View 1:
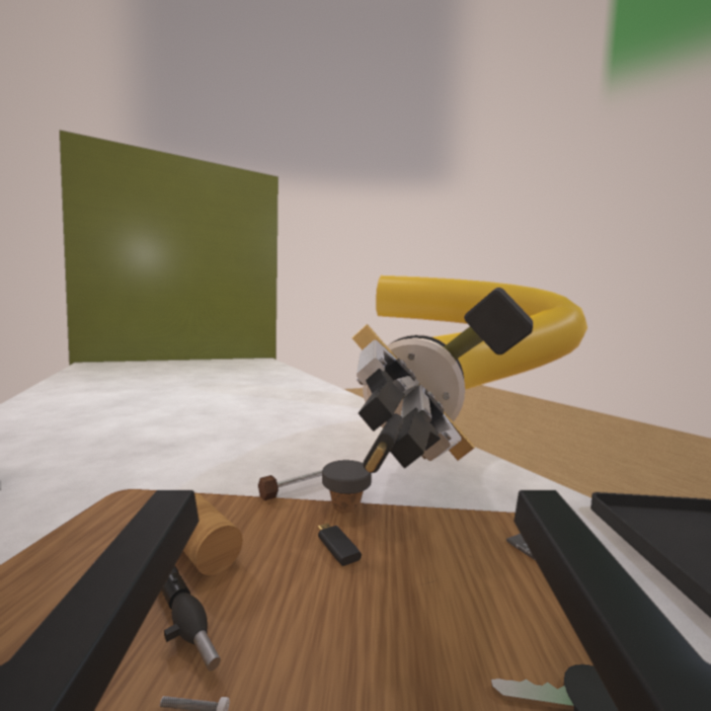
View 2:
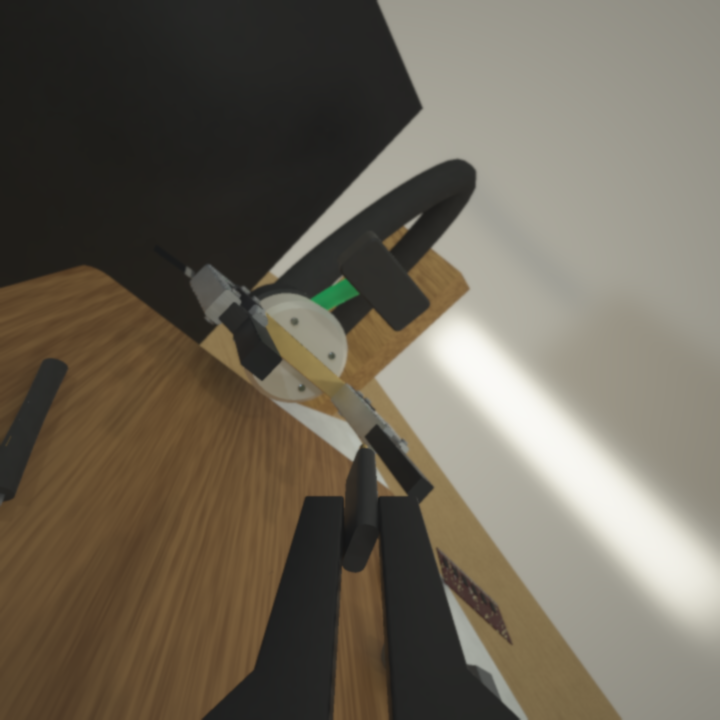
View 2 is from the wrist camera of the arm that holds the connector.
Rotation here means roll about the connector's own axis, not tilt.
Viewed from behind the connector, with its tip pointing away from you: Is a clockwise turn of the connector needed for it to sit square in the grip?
no
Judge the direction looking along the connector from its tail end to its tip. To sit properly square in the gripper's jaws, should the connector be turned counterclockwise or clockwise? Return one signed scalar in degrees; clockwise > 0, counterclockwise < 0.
-18.6
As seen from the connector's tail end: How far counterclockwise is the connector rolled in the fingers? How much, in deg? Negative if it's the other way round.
-18.6
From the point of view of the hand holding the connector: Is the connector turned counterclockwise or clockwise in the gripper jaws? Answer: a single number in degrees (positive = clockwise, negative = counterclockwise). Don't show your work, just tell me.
18.6
